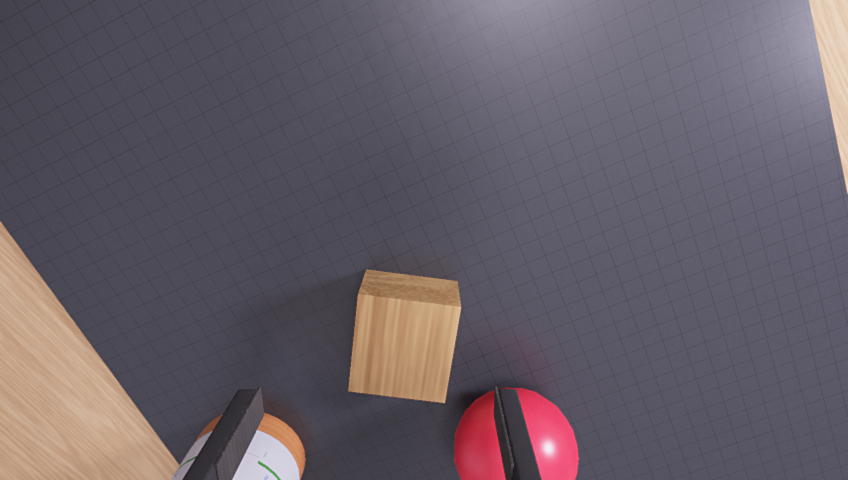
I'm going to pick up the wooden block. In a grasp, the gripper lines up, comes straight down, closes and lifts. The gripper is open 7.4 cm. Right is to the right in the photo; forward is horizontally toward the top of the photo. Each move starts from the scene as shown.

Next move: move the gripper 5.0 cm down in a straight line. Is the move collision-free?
Yes.

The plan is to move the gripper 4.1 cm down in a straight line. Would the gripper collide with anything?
No

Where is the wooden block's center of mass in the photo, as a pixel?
(404, 334)
